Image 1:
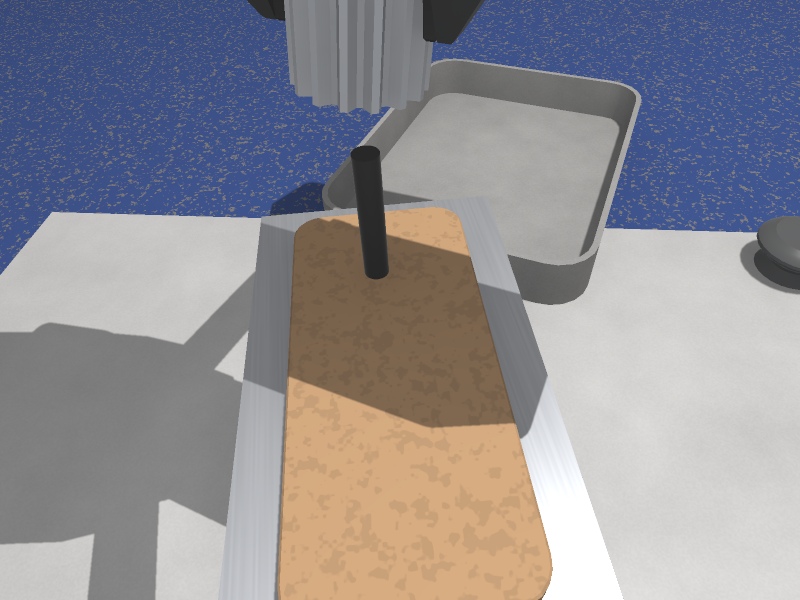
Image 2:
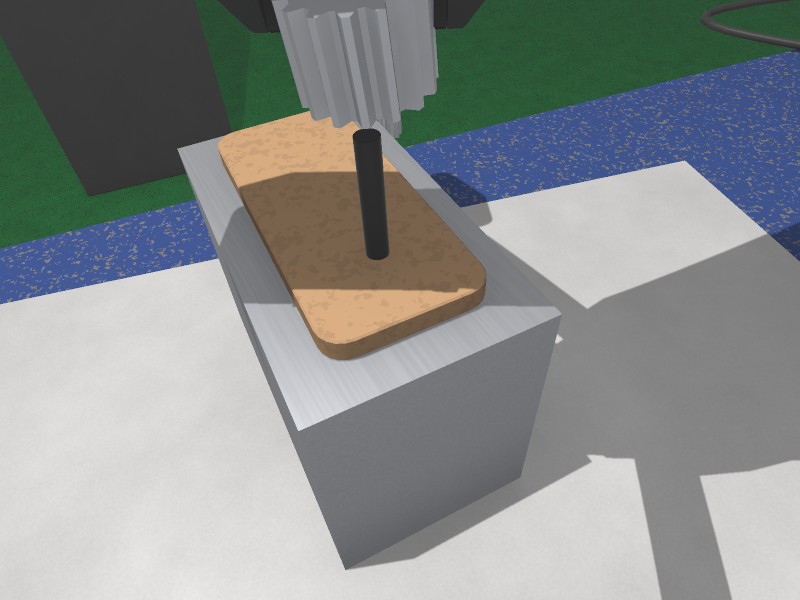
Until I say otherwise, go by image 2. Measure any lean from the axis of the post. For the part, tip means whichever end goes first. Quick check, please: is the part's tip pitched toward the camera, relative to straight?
No

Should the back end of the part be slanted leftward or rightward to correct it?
It should be slanted rightward.

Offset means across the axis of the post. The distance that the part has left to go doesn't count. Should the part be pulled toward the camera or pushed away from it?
pushed

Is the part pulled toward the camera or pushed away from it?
pulled

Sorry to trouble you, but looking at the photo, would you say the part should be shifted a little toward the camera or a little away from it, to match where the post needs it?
away

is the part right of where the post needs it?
yes

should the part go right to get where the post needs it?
no

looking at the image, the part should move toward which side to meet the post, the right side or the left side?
the left side
